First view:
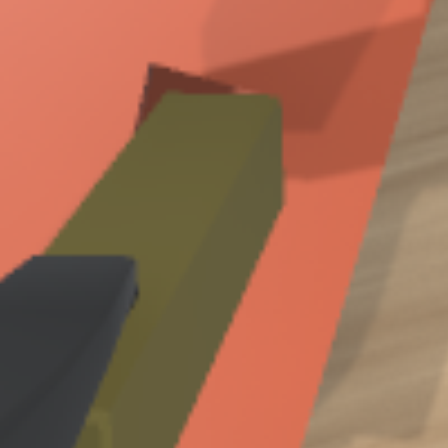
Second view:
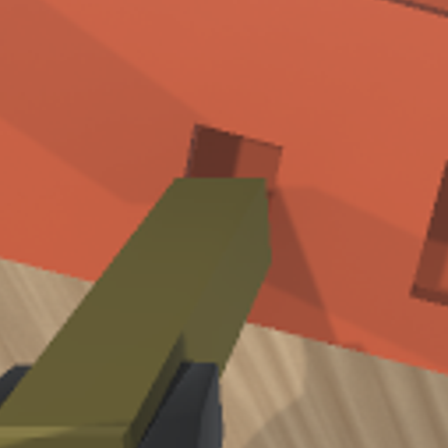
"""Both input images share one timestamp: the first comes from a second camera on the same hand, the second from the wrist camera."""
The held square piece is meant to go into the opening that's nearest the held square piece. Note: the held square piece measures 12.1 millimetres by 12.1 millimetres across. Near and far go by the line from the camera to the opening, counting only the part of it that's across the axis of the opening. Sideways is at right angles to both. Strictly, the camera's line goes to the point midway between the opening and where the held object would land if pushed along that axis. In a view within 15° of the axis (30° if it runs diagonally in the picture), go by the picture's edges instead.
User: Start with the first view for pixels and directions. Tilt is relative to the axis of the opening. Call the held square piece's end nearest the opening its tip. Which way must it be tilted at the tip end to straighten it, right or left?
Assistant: left
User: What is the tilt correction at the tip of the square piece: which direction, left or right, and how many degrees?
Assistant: Left, 2.0°
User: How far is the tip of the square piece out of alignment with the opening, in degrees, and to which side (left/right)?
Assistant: 2.0 degrees, right
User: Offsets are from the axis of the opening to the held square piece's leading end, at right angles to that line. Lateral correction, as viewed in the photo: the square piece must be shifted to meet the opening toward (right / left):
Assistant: Left
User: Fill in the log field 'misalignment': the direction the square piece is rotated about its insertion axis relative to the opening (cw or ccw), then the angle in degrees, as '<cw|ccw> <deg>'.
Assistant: ccw 16.0
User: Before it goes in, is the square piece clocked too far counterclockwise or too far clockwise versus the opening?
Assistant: counterclockwise
